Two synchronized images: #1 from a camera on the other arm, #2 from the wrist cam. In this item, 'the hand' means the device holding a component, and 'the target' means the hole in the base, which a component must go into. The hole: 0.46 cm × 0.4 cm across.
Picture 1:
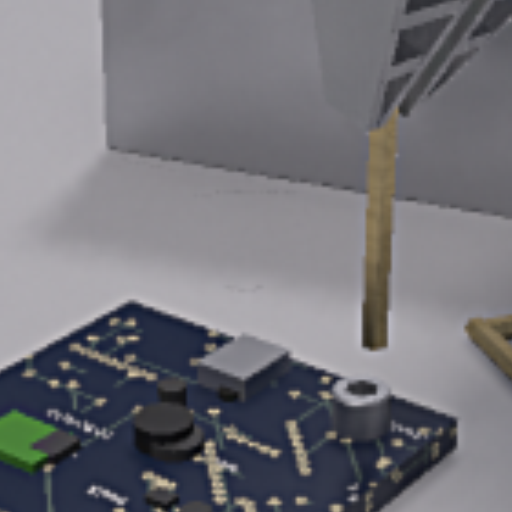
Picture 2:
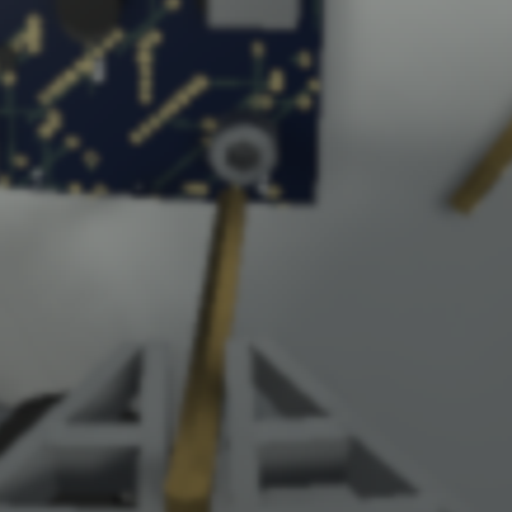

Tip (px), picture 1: [374, 345]
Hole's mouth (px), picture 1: [362, 388]
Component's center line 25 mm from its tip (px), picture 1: [382, 162]
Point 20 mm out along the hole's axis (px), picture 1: [367, 248]
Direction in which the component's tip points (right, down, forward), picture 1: [-0.07, 0.89, 0.45]
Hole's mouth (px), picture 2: [242, 156]
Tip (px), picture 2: [232, 199]
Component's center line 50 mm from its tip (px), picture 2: [188, 496]
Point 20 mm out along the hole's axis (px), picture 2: [232, 240]
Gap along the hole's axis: 7.3 mm
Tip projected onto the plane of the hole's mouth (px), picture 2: [236, 171]
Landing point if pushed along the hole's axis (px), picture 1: [372, 395]
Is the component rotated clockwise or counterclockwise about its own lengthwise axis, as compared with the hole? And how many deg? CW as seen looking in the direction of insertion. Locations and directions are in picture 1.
Unclear from this view: probably between 2 degrees clockwise and 34 degrees counterclockwise. A closer look or another angle would help.
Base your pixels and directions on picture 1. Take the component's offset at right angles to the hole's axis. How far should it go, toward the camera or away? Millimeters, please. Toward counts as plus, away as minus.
-1.7 mm
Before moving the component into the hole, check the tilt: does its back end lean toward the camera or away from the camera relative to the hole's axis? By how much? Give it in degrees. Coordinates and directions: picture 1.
0 degrees
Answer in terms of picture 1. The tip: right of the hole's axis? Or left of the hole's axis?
Right
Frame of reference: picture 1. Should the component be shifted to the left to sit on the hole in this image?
Yes
